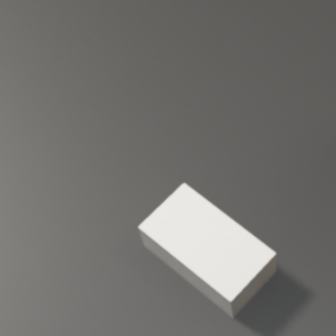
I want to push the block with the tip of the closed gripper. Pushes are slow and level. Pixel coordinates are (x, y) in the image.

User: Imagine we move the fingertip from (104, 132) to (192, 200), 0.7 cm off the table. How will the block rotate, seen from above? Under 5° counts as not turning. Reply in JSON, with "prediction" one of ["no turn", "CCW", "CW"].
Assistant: {"prediction": "CW"}
